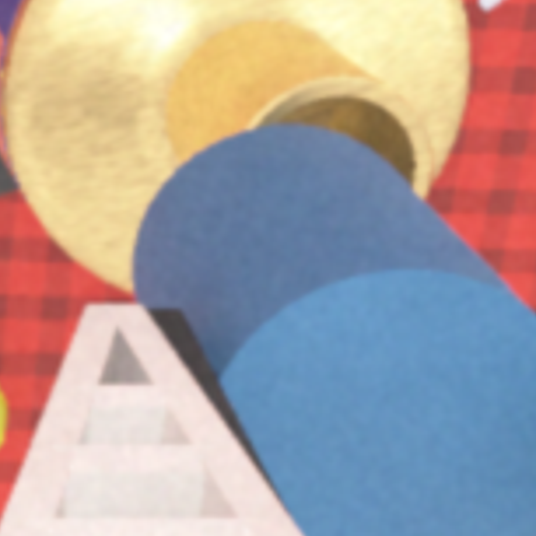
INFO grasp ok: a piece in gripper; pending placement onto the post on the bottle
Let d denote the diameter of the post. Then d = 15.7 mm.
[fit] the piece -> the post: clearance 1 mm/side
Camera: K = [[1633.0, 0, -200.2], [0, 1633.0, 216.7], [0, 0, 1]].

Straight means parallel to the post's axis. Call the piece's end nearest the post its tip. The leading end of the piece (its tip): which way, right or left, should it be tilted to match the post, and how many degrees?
Left, 5.9°
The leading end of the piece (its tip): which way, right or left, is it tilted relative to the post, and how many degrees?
Right, 5.9°
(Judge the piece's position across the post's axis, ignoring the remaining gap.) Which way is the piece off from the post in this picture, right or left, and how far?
Left, 6.0 mm
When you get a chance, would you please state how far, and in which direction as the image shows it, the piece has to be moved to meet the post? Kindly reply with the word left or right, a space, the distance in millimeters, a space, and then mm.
right 6.0 mm
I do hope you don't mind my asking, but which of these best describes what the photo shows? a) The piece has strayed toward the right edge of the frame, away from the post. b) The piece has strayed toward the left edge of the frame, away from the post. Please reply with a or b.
b
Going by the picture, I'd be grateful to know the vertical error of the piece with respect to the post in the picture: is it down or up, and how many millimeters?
Down, 4.1 mm
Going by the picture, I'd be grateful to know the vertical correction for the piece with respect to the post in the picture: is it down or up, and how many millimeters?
Up, 4.1 mm
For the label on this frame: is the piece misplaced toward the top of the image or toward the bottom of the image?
Bottom
